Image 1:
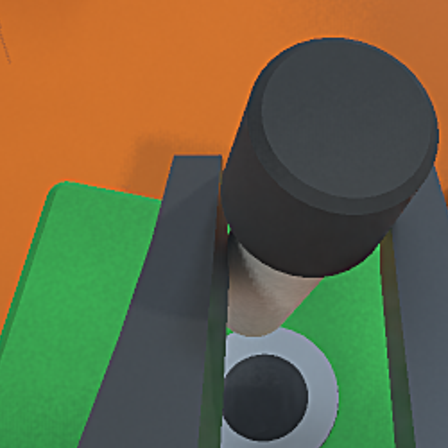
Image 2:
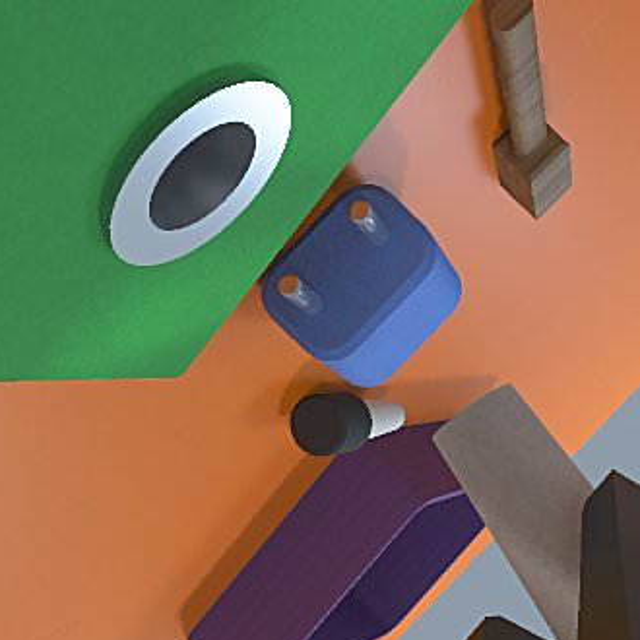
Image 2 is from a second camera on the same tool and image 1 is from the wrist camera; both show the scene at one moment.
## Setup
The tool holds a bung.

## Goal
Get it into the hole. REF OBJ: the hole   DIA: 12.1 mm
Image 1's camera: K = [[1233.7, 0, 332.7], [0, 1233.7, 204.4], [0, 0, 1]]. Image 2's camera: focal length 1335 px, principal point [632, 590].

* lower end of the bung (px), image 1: [252, 301]
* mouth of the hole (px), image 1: [263, 397]
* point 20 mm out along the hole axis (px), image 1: [257, 355]
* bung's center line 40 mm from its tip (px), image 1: [329, 152]
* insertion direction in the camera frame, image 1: [-0.01, 0.39, 0.92]
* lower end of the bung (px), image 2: [471, 411]
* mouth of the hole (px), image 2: [203, 177]
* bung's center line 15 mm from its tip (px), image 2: [568, 549]
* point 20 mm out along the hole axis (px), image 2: [365, 334]
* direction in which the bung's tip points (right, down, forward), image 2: [-0.57, -0.82, -0.06]
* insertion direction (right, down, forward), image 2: [-0.72, -0.70, 0.04]
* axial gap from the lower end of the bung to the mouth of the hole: 30.7 mm
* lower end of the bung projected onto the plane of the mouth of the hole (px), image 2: [227, 174]
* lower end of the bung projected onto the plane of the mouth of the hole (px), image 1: [263, 373]
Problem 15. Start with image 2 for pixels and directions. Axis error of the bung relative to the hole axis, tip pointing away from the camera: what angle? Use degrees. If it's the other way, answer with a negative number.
-5.6
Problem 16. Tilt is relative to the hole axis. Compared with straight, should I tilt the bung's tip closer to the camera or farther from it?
Farther from the camera.
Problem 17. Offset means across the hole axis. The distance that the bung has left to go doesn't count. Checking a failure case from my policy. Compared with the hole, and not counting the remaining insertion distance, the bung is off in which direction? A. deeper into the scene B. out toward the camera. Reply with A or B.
A
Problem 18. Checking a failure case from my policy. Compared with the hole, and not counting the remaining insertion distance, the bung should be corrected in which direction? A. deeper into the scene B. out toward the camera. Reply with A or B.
B
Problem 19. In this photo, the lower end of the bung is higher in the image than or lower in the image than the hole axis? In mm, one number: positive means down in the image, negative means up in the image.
-1.6
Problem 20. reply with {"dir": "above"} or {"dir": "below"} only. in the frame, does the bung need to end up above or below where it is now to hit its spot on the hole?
{"dir": "below"}
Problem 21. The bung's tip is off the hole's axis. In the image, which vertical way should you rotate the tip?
Down
